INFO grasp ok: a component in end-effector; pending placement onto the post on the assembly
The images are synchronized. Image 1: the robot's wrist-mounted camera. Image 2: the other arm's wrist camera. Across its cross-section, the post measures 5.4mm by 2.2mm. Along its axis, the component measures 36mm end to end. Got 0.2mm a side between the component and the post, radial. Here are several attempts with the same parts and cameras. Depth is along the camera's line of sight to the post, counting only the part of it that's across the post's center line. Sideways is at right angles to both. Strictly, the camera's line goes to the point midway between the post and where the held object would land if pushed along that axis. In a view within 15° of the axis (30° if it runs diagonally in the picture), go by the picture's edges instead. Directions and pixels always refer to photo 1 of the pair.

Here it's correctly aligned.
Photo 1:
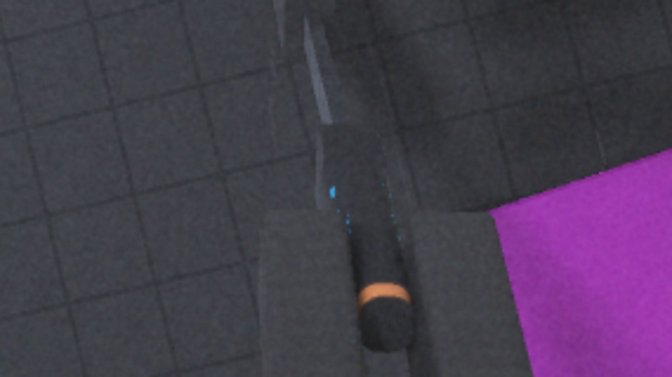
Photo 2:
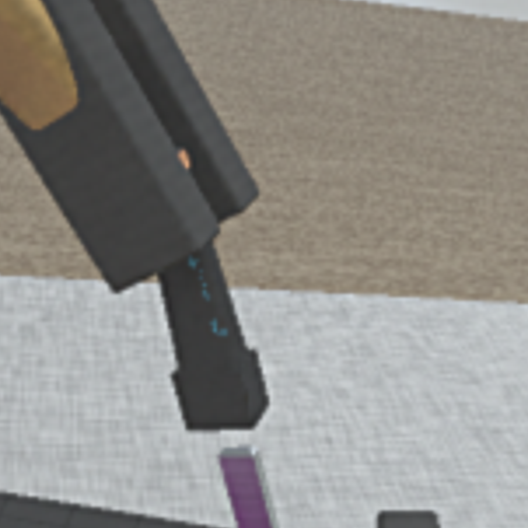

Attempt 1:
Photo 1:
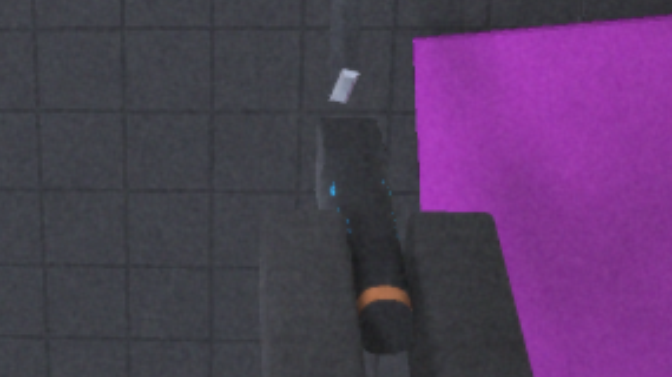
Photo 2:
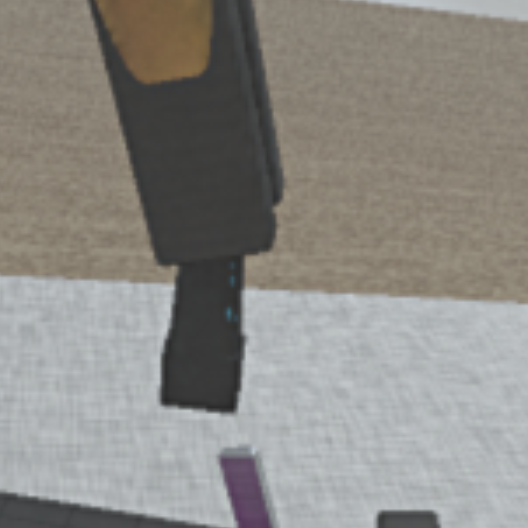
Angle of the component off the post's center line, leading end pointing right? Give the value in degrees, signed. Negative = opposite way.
-6
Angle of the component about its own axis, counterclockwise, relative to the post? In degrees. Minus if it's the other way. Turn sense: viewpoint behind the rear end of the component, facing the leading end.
14
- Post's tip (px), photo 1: (344, 89)
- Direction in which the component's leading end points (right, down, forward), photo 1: [0.08, -0.37, 0.93]

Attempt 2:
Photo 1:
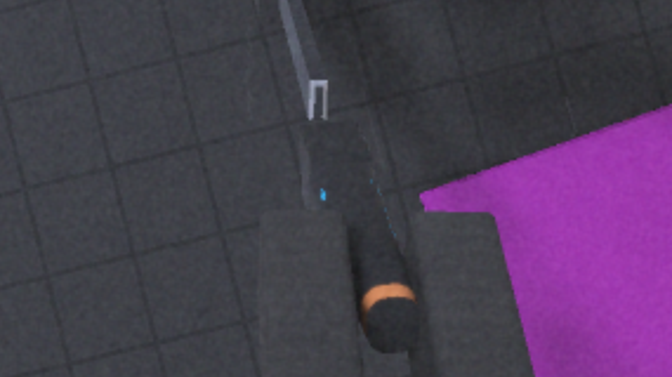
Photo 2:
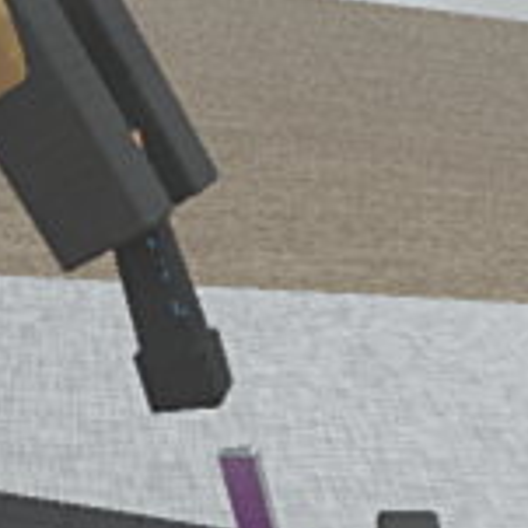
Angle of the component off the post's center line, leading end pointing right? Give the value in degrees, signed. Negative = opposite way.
-3
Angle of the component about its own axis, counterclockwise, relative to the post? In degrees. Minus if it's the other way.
4
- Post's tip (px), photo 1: (318, 101)
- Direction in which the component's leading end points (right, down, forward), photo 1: [0.01, -0.35, 0.94]

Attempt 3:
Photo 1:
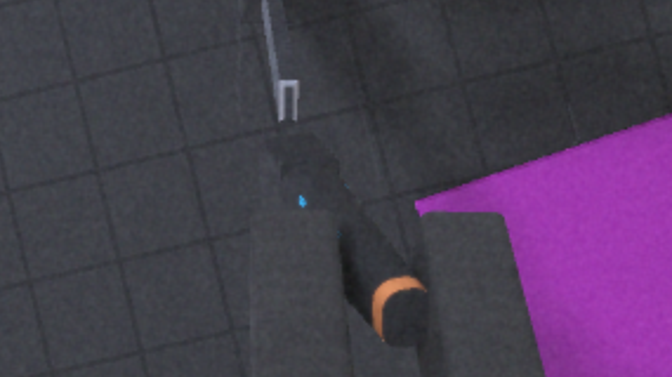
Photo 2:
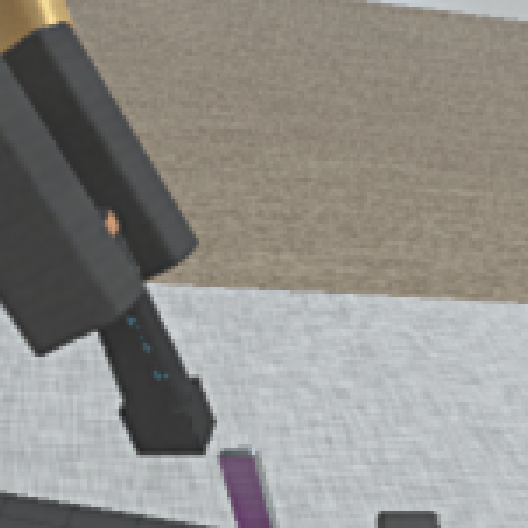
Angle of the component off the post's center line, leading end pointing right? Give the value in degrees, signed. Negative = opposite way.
-15
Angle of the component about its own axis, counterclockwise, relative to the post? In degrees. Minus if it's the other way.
2
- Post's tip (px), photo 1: (288, 102)
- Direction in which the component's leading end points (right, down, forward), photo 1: [-0.16, -0.28, 0.95]

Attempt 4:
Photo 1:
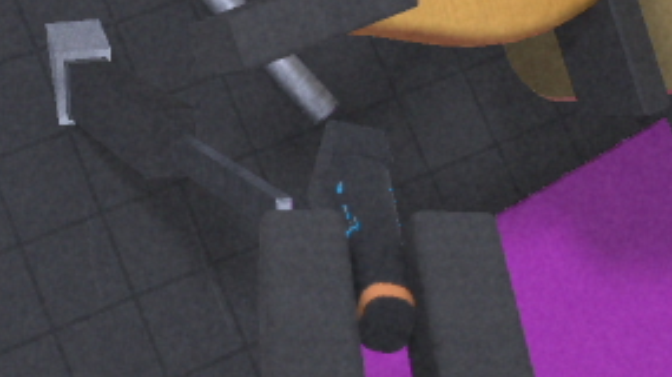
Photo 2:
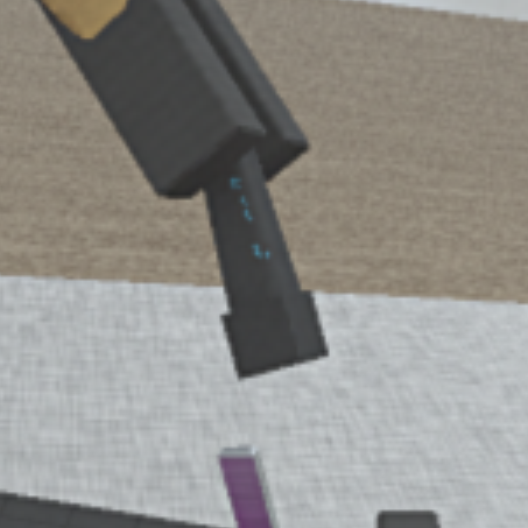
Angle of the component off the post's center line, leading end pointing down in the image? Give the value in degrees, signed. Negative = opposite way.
-20
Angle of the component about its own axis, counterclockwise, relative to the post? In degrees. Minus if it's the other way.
-12
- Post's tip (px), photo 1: (286, 219)
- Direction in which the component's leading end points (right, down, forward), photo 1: [0.08, -0.34, 0.94]

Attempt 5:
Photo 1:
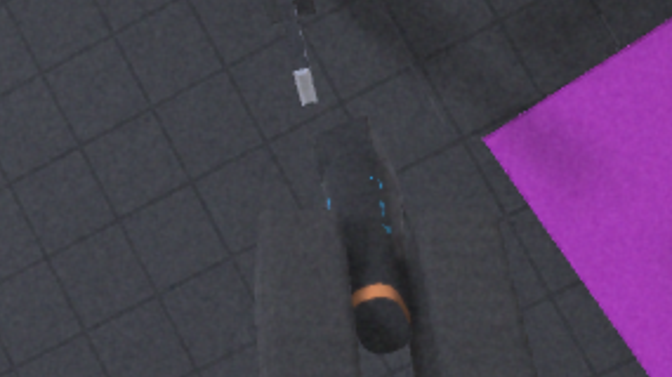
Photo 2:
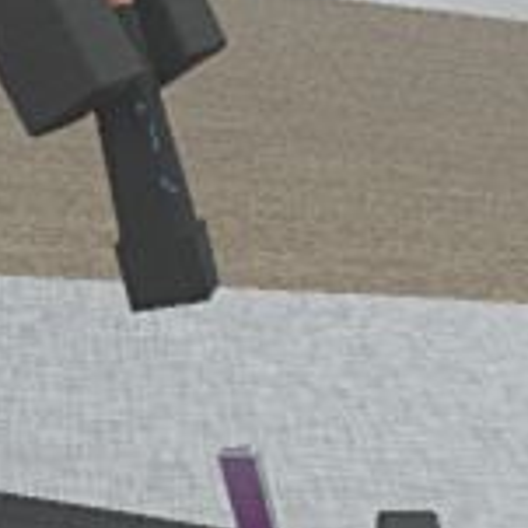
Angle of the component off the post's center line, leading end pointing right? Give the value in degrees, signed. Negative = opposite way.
3
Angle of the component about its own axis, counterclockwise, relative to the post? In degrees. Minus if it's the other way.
11
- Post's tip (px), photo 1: (305, 88)
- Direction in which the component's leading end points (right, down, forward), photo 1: [0.13, -0.35, 0.93]
